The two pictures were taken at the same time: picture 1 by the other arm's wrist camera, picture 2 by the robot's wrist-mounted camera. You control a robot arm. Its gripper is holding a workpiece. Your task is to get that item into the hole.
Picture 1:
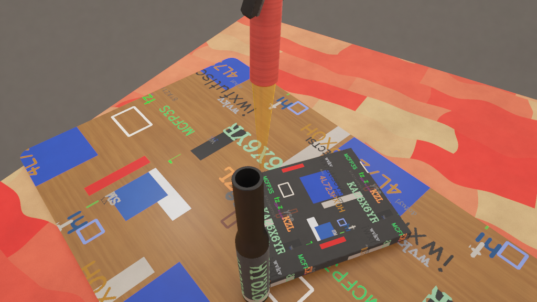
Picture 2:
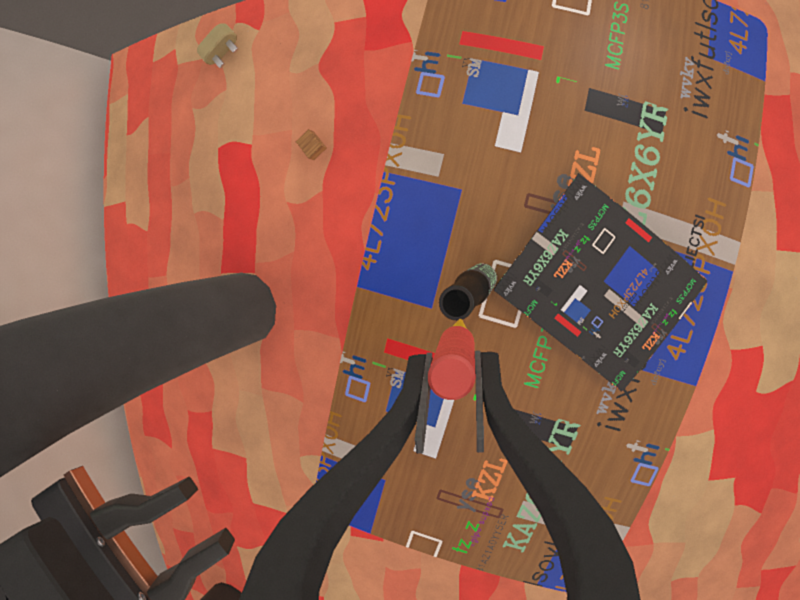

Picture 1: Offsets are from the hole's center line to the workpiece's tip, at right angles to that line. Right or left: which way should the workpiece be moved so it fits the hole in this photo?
left
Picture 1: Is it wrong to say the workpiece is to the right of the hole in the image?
No
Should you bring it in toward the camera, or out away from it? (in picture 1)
Out away from it
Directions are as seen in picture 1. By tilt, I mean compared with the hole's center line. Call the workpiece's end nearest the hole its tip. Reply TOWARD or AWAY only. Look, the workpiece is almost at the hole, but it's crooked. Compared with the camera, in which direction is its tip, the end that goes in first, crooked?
TOWARD
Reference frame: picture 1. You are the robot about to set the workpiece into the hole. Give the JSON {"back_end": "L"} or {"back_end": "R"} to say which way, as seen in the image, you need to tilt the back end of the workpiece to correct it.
{"back_end": "L"}
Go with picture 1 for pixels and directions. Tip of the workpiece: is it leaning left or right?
Left.
